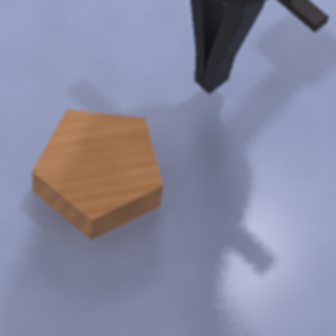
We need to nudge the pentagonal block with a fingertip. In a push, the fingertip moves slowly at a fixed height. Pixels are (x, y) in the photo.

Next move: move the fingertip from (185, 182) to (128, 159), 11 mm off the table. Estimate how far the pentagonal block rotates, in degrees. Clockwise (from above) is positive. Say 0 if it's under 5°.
-16

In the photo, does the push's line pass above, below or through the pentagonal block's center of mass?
Above it

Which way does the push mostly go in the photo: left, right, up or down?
left
